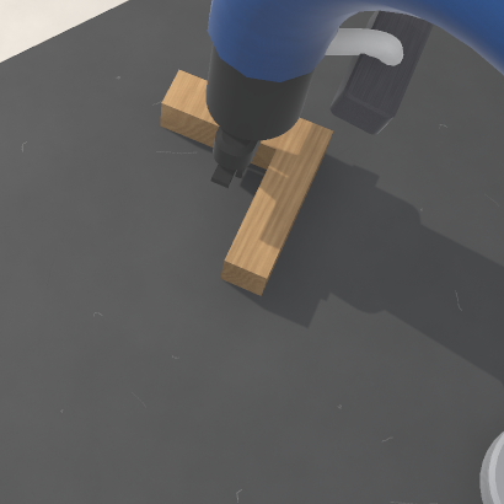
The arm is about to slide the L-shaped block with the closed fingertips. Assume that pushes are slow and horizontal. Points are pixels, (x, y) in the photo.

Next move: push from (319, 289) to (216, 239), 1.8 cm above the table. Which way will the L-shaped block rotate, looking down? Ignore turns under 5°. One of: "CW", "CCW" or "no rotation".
CW
